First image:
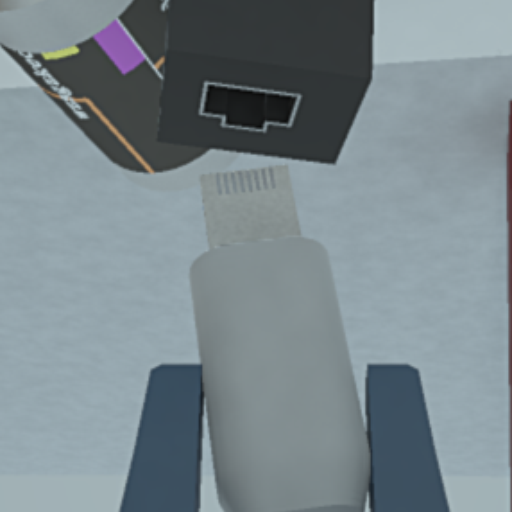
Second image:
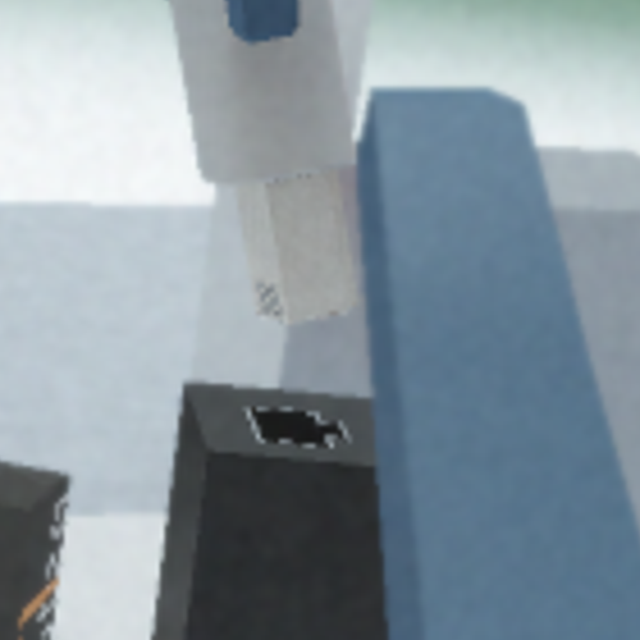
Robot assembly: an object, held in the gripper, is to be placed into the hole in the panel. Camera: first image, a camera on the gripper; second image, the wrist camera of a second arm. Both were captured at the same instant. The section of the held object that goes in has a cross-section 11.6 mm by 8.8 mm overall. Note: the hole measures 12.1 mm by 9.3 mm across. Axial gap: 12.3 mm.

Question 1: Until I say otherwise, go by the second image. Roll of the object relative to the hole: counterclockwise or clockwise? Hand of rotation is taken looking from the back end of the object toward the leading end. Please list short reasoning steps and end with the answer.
Across its leading end, its midline runs from (262, 322) to (341, 306)
Matched to the hole, that would run from (260, 321) to (343, 306)
So it's rolled about 10° counterclockwise
So: counterclockwise
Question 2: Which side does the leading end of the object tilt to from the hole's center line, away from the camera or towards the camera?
towards
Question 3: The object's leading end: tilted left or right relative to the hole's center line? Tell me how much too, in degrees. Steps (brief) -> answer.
Leading end at (302, 314)
20 mm back along its center line: (270, 126)
If it were straight, that would be at (327, 127)
The difference has a component of 56.1 px left
At about 9.71 px/mm, that's 56.1 / 9.71 = 5.8 mm
Its back end leans asin(5.8 / 20) = 17° that way, so its leading end points right
So: 17° right
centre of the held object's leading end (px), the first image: (244, 186)
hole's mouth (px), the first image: (249, 104)
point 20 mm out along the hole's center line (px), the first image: (241, 239)
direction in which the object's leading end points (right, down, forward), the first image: [-0.14, -0.86, 0.48]
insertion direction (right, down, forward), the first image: [0.04, -0.96, 0.26]
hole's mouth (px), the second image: (288, 426)
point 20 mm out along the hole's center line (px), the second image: (312, 243)
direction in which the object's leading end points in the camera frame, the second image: [0.18, 0.98, 0.11]
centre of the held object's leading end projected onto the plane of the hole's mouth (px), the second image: (287, 426)
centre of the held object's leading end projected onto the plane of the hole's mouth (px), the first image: (249, 104)
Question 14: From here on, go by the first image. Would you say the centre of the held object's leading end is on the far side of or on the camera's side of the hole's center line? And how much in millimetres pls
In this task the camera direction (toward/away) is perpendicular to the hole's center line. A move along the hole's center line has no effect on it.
0.1 mm to the camera's side
